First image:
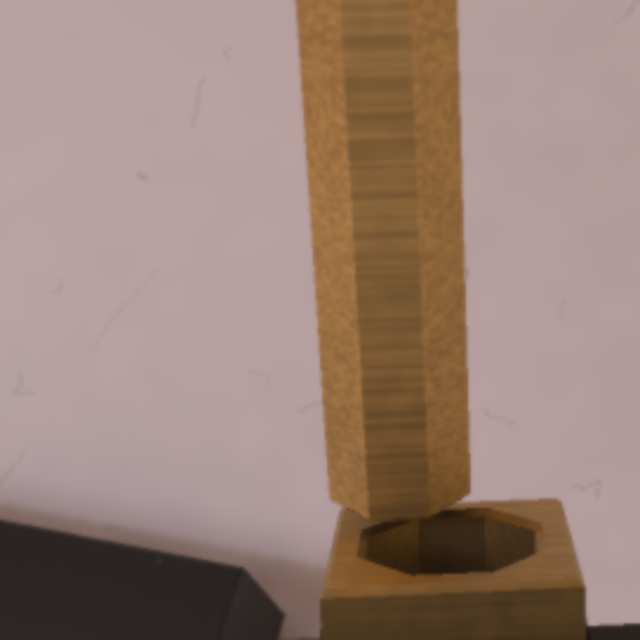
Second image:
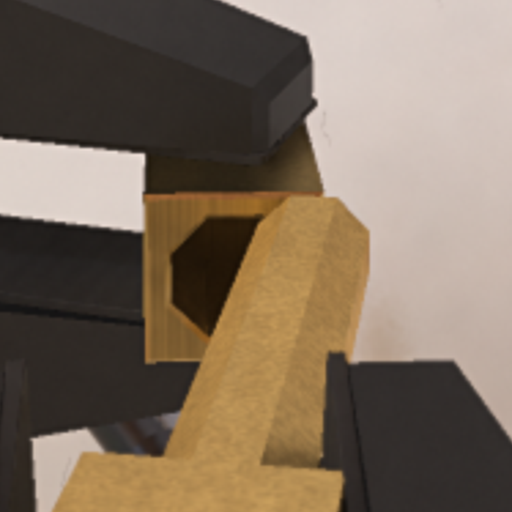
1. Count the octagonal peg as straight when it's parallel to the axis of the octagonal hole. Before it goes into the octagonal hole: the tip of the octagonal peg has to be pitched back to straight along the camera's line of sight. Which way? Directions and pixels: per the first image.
Toward the lens
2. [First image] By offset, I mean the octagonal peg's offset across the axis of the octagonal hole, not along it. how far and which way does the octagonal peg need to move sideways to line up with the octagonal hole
3.0 mm right
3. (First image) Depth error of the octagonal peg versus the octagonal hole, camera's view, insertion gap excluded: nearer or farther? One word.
farther
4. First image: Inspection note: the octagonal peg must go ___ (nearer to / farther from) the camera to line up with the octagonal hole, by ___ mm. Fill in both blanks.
Nearer to, 6.4 mm
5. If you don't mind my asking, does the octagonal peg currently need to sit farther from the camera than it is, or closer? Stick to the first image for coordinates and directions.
closer
